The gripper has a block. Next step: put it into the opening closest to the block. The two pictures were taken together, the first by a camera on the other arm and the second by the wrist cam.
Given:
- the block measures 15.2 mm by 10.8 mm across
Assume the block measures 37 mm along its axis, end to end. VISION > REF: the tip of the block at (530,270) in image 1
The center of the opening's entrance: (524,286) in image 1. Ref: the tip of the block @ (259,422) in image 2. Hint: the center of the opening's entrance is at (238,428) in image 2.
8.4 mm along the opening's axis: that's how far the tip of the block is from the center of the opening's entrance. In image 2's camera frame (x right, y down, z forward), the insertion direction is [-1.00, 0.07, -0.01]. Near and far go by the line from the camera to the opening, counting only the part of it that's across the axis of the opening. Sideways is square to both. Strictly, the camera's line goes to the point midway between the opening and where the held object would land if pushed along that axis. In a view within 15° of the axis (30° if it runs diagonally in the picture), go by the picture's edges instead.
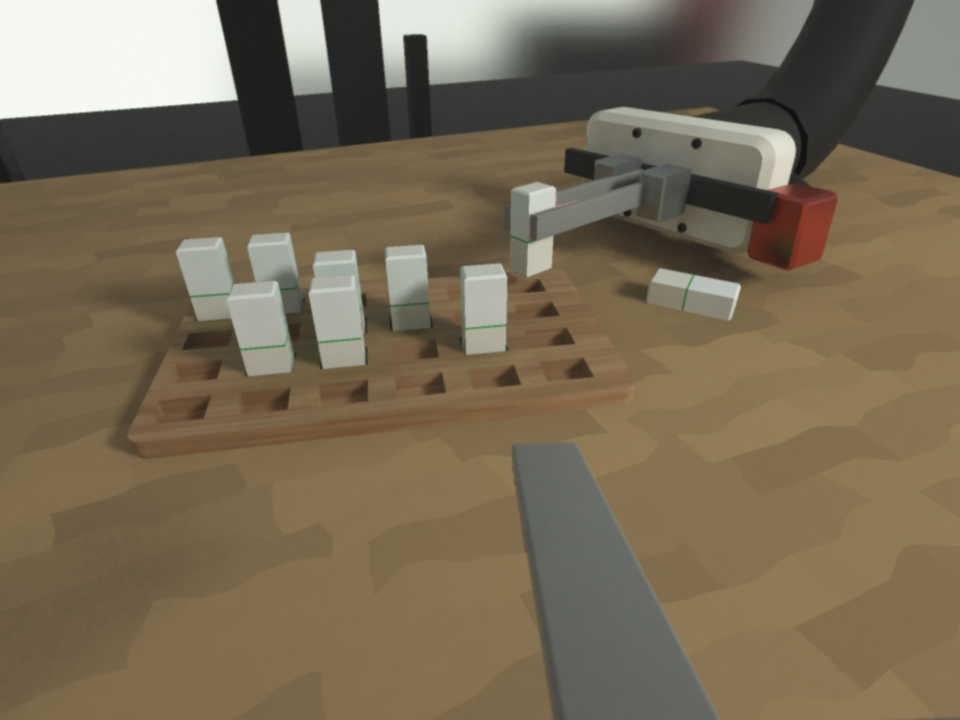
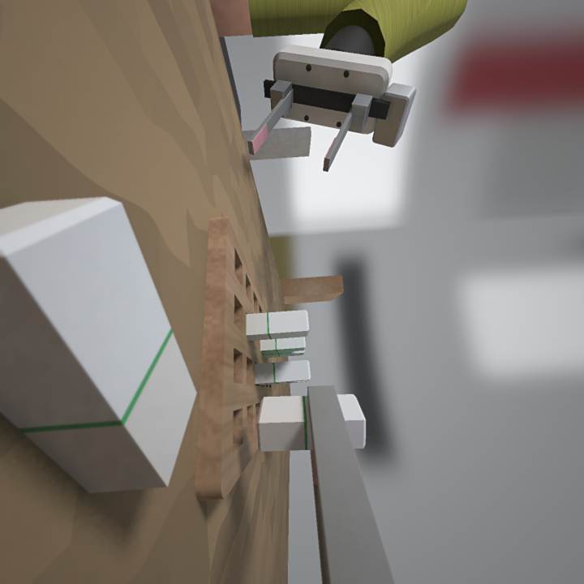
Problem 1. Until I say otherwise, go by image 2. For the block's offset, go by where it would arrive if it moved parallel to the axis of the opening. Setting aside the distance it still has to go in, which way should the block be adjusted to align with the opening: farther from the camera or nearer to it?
Farther
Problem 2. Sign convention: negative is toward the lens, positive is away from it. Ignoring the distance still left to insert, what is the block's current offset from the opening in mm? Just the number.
-2.3
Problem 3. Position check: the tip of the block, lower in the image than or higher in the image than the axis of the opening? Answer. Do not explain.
Higher
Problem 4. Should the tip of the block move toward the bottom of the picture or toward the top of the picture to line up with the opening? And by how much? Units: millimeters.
Down, 1.3 mm
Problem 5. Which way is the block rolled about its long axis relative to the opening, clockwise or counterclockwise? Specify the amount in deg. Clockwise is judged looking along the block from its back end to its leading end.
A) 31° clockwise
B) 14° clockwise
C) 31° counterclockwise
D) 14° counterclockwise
C
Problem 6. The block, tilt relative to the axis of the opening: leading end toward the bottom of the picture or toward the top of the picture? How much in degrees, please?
Up, 2°
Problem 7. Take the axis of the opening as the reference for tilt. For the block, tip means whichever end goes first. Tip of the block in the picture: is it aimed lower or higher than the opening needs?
higher
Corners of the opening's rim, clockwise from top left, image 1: (503,281), (539,278), (546,291), (508,294)
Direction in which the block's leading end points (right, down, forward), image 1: [0.01, 0.85, 0.53]
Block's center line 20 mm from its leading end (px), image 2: (314,420)
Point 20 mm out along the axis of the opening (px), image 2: (291,423)
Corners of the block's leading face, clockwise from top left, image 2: (261,400), (262,421), (258,447), (256,423)
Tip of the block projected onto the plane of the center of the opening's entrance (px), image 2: (237,424)
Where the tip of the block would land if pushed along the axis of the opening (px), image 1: (529,287)
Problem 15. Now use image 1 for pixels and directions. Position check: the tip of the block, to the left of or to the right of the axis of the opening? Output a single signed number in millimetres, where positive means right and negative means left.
+2.5
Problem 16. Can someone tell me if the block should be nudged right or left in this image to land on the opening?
It should be nudged left.
